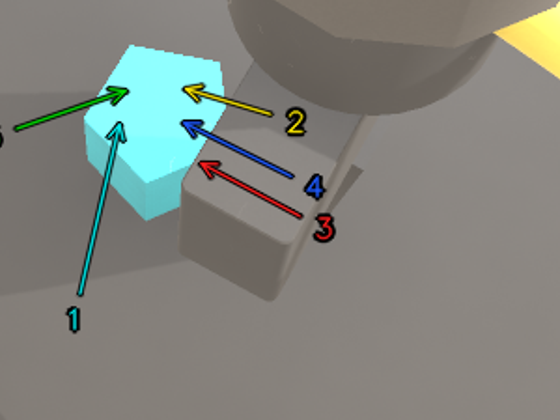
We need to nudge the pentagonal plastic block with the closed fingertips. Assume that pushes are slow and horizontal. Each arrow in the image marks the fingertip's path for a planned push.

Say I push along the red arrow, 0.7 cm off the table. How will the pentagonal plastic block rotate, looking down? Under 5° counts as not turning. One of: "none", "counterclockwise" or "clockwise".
none
